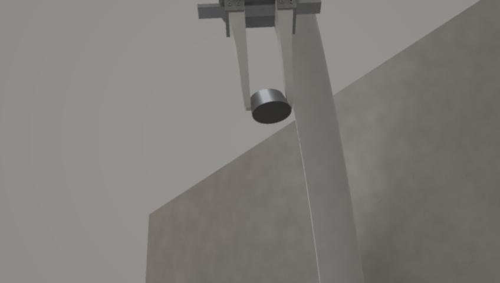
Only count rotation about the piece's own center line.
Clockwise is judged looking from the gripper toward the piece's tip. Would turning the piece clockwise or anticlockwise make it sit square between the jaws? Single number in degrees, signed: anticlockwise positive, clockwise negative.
+8
